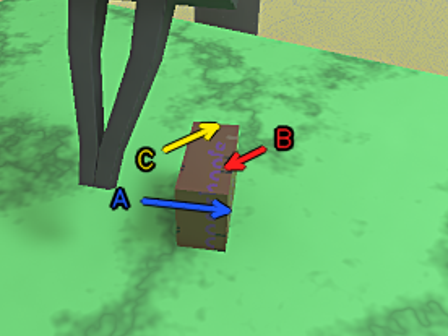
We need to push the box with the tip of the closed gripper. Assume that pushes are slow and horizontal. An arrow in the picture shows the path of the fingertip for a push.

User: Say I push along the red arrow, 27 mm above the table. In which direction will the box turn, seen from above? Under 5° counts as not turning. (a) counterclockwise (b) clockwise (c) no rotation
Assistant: a
